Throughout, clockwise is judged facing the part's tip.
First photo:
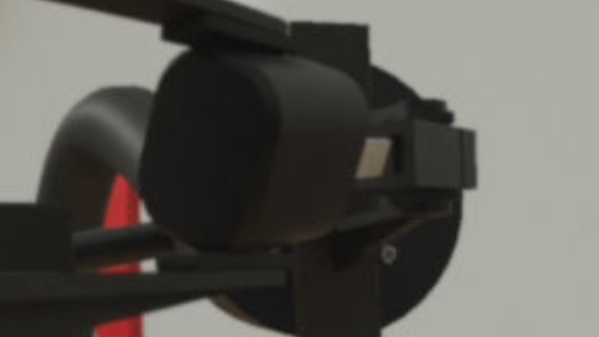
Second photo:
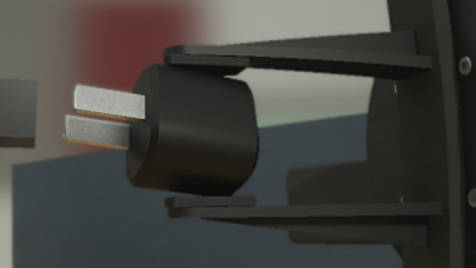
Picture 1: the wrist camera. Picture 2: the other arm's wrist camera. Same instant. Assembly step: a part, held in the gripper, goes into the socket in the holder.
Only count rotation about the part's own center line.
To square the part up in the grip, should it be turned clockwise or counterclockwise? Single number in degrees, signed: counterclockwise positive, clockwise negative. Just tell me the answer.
-23
